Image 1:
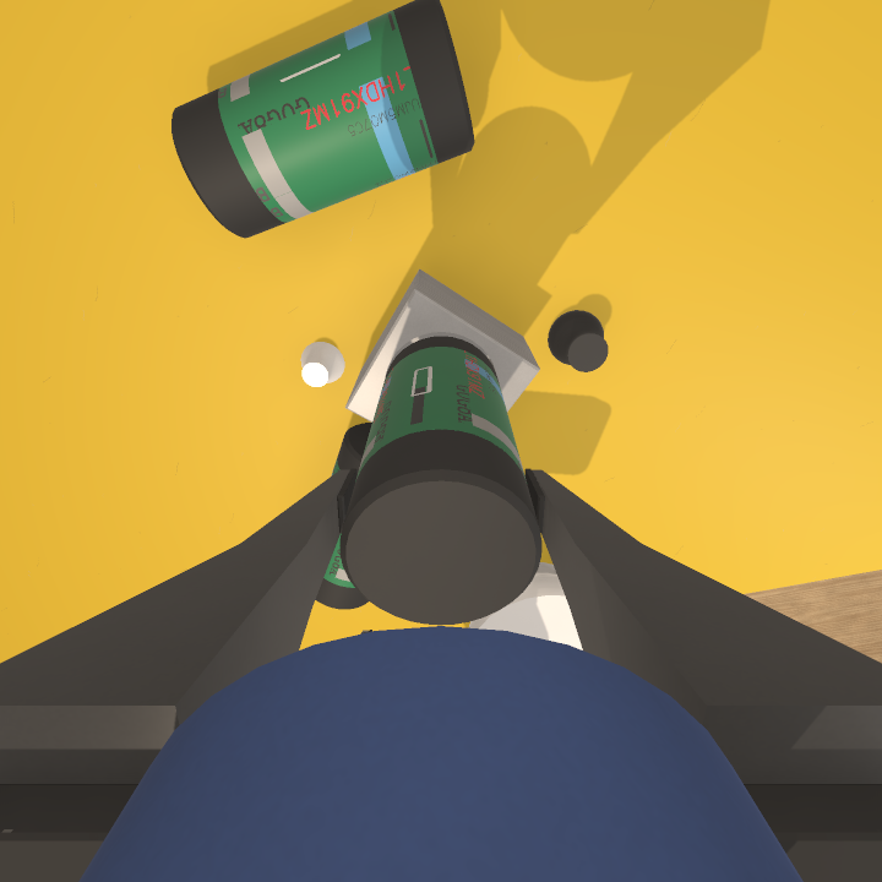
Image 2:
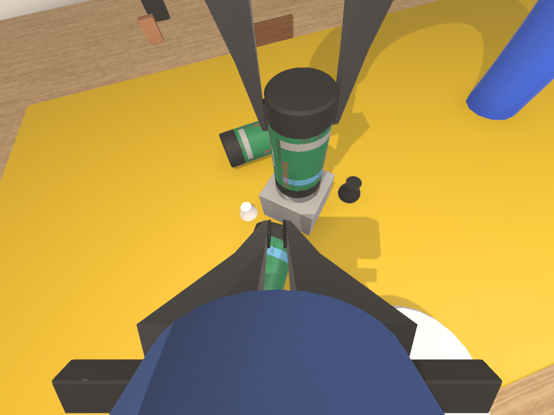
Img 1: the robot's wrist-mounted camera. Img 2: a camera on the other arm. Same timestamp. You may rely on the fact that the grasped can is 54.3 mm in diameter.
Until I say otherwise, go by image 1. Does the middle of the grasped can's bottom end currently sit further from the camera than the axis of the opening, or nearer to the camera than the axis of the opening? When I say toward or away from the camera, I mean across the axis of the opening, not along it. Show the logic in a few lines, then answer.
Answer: Image 1: leading end at [441, 390], opening at [441, 387]
Image 2: leading end at [297, 179], opening at [297, 183]
Let g be the gap along the axis, d the offset away from image 1's camera, and s the offset to the right in image 1
s ≈ 0.1 mm
In image 1 it looks 1.4 mm out along the axis: 0.38 g + 0.92 d = 1.4
In image 2 it looks 4.7 mm out along the axis: 0.56 g - 0.82 d + 0.11 s = 4.7
Solving: g = 6.6 mm, d = -1.2 mm
Answer: Nearer
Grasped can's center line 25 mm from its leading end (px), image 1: [441, 413]
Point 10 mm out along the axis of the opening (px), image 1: [441, 395]
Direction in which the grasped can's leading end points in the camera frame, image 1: [0.00, -0.48, 0.88]
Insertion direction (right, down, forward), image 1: [0.00, -0.48, 0.88]
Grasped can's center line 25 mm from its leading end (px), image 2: [298, 166]
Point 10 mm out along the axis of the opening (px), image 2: [297, 178]
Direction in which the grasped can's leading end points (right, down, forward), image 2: [0.07, 0.46, 0.89]
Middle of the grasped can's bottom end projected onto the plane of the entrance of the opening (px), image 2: [297, 182]
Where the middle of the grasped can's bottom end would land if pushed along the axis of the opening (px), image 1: [441, 385]

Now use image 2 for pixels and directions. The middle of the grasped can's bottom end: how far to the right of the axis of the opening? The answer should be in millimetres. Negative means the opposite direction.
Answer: -0.1
